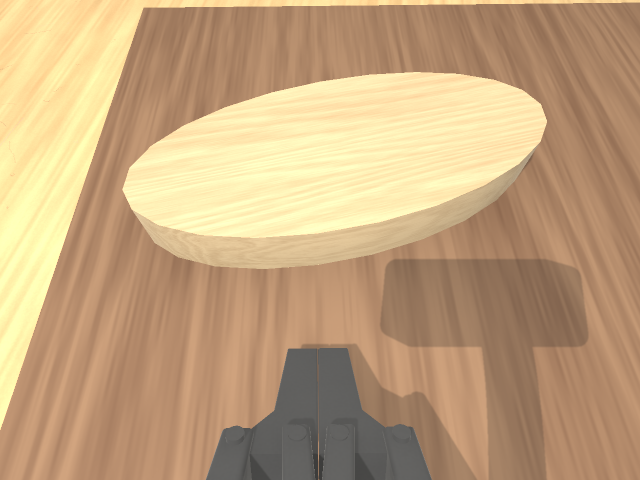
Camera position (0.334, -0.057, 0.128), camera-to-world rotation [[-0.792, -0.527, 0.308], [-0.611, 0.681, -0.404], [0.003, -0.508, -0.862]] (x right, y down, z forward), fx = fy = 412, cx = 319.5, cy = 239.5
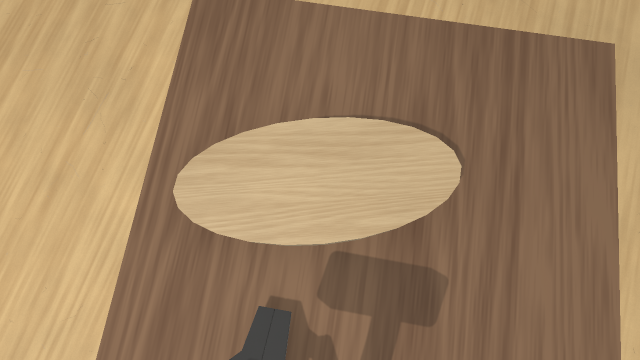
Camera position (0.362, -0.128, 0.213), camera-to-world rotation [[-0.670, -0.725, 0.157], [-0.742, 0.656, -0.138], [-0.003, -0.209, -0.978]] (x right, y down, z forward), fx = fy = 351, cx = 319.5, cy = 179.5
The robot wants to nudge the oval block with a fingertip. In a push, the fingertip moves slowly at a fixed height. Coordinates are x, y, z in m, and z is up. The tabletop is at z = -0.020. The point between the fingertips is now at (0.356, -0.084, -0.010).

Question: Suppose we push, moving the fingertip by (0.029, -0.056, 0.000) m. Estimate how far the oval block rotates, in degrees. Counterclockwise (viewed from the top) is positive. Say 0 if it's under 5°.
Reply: 0

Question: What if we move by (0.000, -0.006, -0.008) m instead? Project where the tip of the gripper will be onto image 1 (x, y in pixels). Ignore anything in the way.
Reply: (327, 353)

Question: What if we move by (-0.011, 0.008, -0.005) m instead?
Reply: (329, 401)
